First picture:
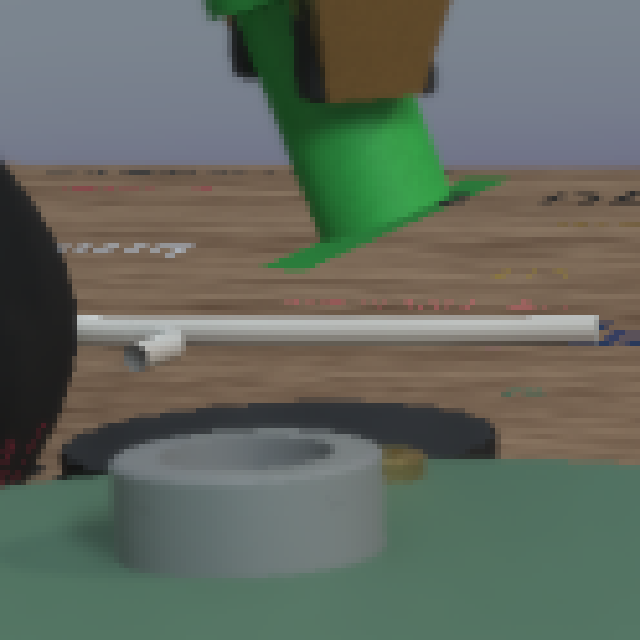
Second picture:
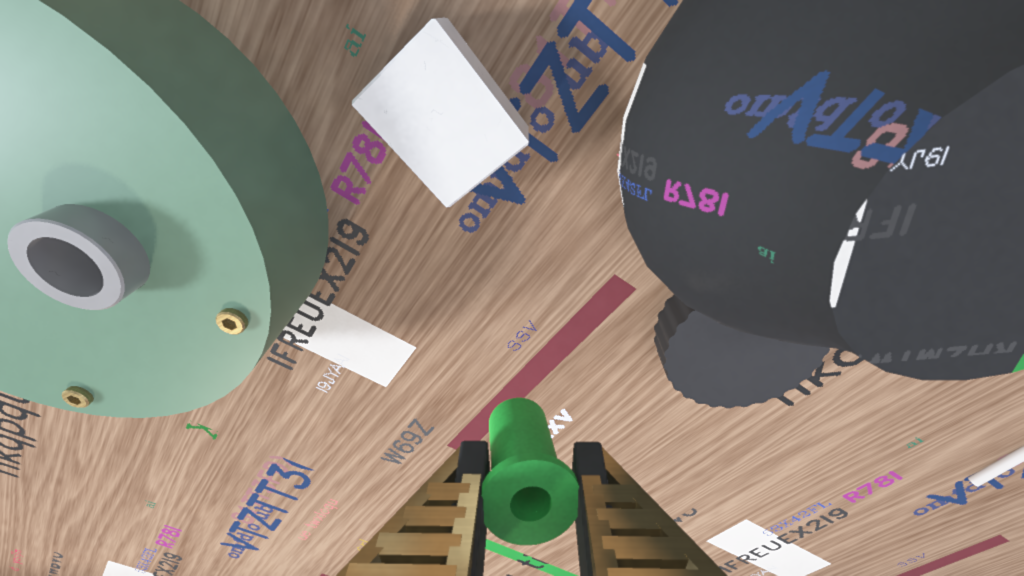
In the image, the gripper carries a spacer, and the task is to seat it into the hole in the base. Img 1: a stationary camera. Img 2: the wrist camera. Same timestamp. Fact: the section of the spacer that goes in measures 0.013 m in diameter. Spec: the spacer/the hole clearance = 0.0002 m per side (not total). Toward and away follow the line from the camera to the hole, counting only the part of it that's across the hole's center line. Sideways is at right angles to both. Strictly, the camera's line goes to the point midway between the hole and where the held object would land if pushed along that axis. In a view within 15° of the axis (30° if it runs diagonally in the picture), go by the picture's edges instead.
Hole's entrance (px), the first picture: [245, 453]
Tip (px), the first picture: [385, 215]
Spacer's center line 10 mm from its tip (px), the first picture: [347, 114]
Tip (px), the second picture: [517, 423]
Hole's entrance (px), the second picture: [65, 268]
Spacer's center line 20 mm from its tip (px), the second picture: [527, 485]
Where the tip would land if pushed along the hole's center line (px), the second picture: [518, 408]
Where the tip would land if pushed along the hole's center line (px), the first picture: [387, 261]
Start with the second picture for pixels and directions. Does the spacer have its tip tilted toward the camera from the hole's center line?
No
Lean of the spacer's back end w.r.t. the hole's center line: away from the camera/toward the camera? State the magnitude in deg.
Toward, 18°
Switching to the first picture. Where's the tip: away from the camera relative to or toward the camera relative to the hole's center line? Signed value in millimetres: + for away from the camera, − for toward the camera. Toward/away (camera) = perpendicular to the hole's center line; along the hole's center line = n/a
94
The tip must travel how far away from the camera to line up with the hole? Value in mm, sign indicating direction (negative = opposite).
-94
